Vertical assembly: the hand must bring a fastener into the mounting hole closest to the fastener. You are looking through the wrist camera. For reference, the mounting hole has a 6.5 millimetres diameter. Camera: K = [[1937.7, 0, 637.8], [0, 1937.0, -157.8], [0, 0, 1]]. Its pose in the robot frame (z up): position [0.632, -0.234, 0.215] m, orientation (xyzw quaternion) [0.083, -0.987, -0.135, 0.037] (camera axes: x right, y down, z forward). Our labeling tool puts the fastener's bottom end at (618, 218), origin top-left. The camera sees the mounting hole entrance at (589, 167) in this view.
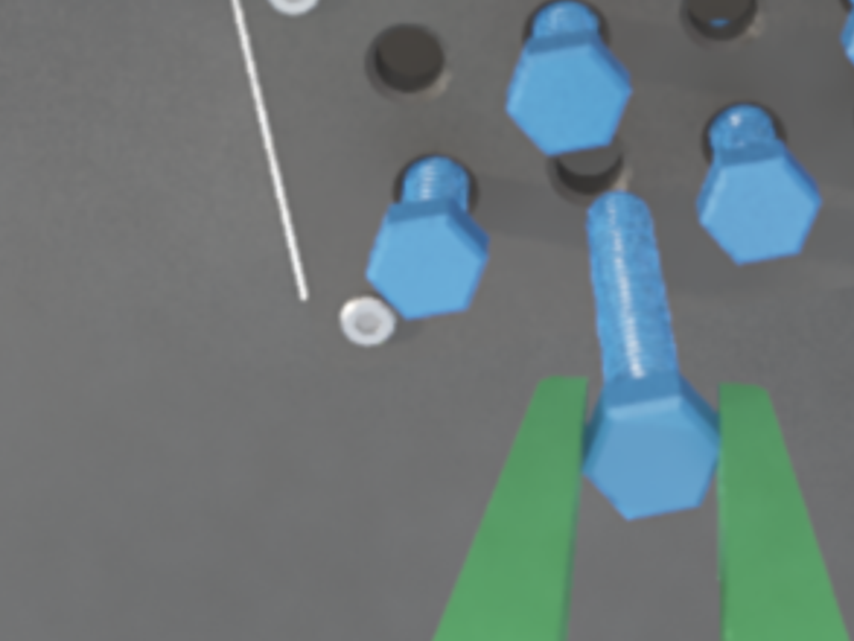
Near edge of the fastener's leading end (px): (616, 190)
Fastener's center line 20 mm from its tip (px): (634, 326)
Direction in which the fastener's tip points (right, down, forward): [-0.08, -0.26, 0.96]
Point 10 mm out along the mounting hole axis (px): (592, 215)
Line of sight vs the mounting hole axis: 25°
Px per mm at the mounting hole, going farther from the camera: 9.7
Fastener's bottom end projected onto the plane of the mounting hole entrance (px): (616, 195)
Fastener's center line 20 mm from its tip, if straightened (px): (627, 329)
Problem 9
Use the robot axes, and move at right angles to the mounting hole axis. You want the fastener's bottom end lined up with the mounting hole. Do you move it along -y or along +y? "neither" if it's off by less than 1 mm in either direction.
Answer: -y
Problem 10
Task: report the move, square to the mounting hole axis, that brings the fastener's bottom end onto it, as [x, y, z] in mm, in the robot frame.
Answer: [3.0, -2.5, 0.0]
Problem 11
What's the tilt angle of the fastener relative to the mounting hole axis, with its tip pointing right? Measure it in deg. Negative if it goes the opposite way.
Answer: -2
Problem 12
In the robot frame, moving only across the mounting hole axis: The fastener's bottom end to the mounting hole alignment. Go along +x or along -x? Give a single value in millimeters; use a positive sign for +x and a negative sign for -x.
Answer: 3.0
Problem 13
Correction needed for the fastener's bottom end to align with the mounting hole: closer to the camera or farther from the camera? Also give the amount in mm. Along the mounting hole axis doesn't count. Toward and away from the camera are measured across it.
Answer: 3.1 mm closer
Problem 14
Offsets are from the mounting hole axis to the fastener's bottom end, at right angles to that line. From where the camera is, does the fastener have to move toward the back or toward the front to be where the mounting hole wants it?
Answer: front
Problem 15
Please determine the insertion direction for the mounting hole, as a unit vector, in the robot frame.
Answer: [0.00, 0.00, -1.00]
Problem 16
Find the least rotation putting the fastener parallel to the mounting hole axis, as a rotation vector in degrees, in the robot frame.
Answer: [-1, 1, 0]
